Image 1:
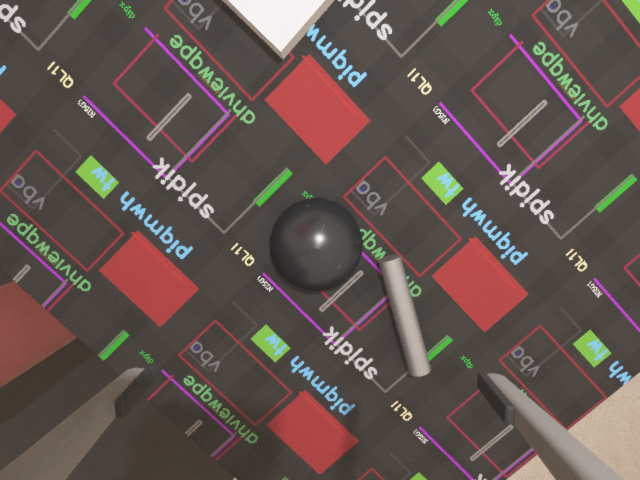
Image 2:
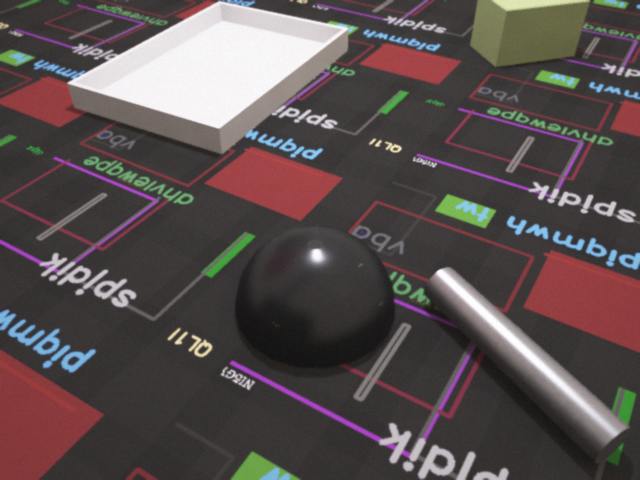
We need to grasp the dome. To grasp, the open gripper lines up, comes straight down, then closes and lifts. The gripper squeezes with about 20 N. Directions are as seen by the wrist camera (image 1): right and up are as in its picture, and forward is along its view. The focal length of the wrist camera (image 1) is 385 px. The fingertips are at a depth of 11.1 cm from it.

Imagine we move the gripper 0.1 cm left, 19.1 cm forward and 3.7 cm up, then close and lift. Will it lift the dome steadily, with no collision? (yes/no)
yes

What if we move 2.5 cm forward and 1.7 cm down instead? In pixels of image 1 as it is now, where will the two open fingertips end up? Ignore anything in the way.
(184, 397) and (448, 401)

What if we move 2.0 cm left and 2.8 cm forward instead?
(131, 347) and (389, 351)

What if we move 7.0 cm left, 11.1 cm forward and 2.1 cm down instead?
(115, 343) and (276, 346)

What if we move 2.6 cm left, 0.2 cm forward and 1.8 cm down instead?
(68, 434) and (384, 439)

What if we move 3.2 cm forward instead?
(191, 344) and (442, 348)

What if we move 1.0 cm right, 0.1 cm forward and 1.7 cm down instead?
(189, 432) and (508, 437)

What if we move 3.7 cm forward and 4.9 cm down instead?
(195, 469) and (438, 473)
